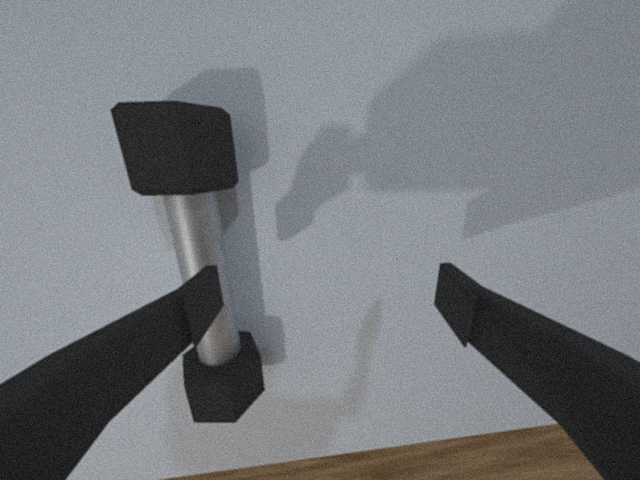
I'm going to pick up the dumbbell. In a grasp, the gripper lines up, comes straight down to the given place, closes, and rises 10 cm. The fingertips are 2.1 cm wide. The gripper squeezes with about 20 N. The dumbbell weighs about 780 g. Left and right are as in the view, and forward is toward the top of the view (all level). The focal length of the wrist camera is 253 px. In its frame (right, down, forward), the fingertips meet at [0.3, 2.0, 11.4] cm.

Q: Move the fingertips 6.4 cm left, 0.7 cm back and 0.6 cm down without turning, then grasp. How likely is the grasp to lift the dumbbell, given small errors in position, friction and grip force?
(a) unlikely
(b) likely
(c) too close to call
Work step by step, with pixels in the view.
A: Open fingertips: [98, 289] and [294, 288]
Their height above the table: 3.8 cm
Way in: clear.
Between the pads: nothing. They close 0.5 cm short of it.
Answer: a

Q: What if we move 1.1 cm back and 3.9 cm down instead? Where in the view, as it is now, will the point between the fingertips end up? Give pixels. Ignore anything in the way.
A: [326, 269]

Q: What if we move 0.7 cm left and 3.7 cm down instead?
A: [314, 253]

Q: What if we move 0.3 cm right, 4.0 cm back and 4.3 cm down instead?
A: [330, 305]
